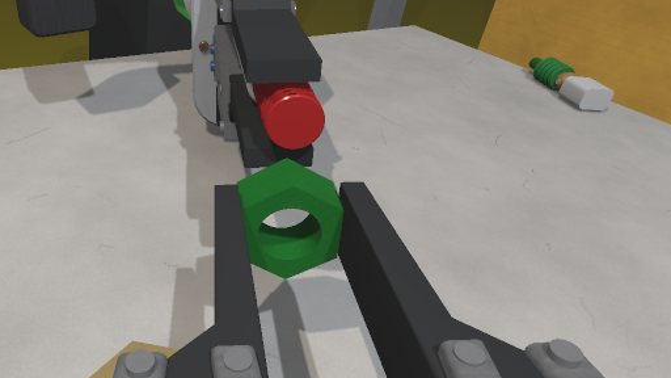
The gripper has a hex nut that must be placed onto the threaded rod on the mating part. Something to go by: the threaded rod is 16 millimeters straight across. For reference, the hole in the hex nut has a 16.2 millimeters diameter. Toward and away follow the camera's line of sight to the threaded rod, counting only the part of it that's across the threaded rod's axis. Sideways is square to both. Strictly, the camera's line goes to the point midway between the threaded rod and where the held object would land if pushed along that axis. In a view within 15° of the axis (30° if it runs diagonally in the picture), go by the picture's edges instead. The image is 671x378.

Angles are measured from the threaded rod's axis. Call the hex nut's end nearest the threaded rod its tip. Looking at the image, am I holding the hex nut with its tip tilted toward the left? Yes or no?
No
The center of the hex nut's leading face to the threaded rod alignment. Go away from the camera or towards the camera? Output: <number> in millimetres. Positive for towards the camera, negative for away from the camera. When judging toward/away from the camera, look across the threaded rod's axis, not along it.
21.6
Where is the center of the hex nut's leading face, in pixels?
(283, 204)
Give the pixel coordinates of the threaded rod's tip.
(295, 123)
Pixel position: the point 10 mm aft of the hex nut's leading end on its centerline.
(287, 226)
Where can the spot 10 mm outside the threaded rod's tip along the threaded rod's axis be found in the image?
(302, 140)
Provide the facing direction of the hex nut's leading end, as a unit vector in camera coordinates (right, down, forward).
[0.02, -0.50, 0.87]
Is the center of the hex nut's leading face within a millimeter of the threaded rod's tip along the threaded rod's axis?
Yes
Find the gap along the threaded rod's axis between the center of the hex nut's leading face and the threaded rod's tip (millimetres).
0.9
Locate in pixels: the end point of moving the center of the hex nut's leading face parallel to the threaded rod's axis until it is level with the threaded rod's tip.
(282, 202)
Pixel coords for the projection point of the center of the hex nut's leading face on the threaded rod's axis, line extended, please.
(296, 125)
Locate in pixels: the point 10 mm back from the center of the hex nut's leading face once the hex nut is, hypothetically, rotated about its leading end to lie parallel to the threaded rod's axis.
(289, 225)
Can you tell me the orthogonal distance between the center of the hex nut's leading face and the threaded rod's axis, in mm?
23.8
